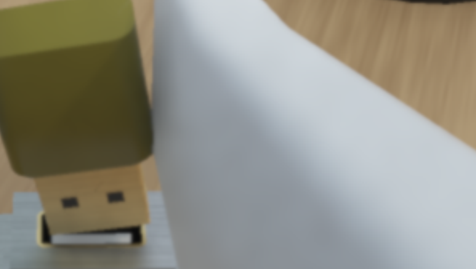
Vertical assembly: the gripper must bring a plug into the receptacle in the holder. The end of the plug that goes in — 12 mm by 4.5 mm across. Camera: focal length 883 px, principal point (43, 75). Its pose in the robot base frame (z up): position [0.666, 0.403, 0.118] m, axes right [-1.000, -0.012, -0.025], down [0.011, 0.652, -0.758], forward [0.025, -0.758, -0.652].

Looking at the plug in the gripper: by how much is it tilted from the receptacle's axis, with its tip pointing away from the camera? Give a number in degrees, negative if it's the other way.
1
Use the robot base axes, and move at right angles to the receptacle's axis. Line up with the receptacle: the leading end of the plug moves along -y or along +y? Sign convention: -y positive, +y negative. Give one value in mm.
0.1
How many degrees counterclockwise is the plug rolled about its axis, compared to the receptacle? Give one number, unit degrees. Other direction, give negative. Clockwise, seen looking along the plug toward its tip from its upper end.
0
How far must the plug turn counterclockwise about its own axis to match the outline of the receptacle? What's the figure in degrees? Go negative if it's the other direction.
0
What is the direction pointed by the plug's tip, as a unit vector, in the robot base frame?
[-0.18, -0.01, -0.98]
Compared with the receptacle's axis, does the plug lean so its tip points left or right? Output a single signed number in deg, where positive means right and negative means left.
10
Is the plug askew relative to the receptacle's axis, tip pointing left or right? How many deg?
right, 10°
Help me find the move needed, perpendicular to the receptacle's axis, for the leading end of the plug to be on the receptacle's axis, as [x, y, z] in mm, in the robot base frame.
[1.0, -0.1, 0.0]
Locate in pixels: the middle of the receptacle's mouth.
(91, 228)
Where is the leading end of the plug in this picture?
(99, 216)
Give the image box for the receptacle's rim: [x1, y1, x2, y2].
[40, 213, 143, 244]
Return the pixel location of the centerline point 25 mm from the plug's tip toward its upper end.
(61, 60)
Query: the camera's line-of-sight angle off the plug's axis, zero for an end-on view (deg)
40°
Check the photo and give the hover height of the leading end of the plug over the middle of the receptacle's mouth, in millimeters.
2.4 mm
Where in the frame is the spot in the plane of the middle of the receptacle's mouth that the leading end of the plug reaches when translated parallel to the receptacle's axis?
(99, 229)
